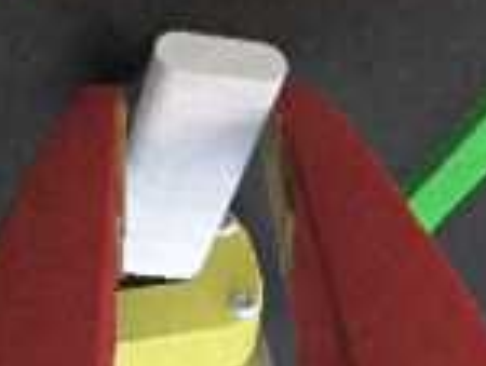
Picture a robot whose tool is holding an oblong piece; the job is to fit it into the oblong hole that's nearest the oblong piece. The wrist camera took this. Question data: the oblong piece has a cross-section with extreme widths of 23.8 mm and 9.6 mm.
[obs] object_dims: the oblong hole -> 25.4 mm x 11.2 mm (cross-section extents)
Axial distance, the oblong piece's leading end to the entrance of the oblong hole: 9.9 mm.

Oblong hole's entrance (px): (144, 266)
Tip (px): (148, 256)
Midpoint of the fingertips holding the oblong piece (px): (193, 112)
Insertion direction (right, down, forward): [0.05, 0.75, 0.66]
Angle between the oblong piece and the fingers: 73.7°
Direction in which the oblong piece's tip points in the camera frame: [-0.17, 0.75, 0.64]
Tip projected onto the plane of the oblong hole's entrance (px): (148, 279)
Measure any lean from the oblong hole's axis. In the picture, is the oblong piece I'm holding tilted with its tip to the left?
Yes
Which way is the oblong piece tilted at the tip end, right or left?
Left
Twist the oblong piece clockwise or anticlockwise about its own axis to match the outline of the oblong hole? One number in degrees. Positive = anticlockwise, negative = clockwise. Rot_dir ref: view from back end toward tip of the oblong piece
8.9
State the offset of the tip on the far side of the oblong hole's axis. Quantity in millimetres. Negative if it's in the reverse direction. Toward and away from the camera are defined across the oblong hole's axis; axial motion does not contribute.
-3.6
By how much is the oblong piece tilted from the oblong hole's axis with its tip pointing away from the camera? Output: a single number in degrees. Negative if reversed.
-1.1
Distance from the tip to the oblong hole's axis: 3.7 mm
